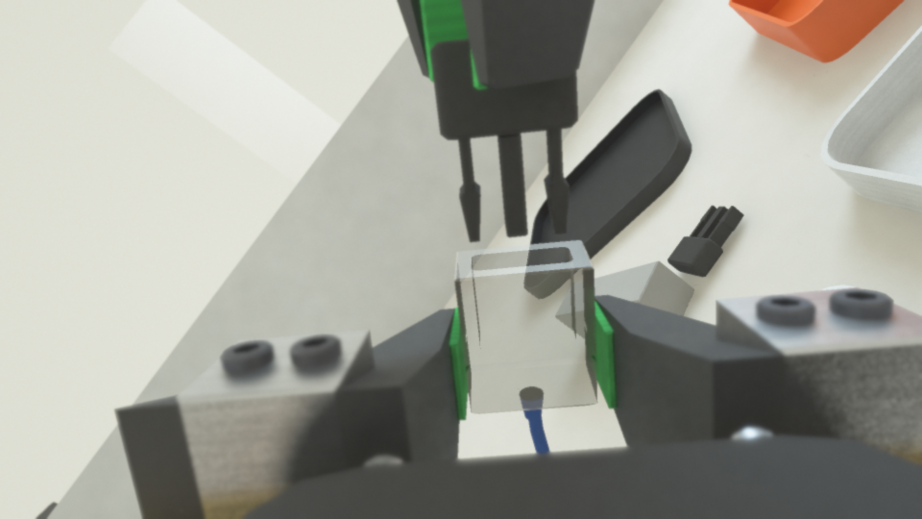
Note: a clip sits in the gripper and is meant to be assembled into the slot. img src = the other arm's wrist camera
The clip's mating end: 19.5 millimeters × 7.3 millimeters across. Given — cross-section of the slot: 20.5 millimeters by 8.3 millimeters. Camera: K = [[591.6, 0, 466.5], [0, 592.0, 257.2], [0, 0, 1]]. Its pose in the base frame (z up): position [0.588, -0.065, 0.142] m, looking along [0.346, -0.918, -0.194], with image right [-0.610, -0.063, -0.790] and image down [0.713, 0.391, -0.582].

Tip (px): (516, 231)
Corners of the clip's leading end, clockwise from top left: (469, 228), (560, 220), (566, 233), (469, 242)
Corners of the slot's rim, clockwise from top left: (471, 255), (568, 246), (574, 261), (471, 271)
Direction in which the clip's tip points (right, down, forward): [0.11, 0.92, 0.38]
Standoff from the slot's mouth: 9.1 mm
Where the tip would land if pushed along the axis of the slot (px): (519, 275)
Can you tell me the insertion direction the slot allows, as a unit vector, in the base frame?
[0.72, 0.00, -0.69]
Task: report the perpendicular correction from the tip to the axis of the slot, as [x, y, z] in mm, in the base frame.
[-0.3, -8.2, -0.3]
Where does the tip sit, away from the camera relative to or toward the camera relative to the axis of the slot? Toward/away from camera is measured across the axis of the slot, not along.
Toward
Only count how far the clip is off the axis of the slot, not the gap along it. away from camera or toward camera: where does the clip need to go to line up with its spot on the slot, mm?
away from camera, 8.2 mm
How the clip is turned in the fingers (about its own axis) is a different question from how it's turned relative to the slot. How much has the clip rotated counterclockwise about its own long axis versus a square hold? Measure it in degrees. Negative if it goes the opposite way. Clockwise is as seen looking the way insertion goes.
-25
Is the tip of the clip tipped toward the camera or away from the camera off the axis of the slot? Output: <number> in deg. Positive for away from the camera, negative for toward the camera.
0
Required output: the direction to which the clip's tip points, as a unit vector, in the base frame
[0.72, 0.00, -0.69]
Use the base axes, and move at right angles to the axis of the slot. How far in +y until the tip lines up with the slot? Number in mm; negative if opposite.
-8.2
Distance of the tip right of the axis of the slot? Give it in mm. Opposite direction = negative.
-0.5
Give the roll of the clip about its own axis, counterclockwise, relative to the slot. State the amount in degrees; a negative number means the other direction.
0
